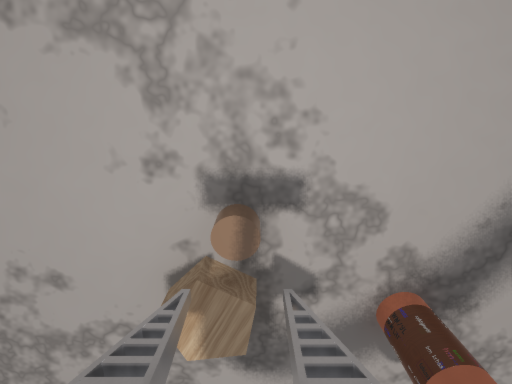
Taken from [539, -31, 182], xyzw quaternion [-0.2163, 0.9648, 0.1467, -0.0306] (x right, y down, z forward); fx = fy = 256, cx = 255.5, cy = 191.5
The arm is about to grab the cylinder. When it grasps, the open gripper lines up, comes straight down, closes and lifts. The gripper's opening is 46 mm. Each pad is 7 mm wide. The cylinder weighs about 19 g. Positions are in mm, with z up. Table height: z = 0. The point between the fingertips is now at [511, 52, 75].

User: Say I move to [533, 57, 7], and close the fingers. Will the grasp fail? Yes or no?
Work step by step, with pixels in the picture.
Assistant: Open fingertips: [183, 227] and [244, 227]
Their height above the table: 7 mm
Way in: a finger hits the cylinder at [243, 233].
Answer: Yes
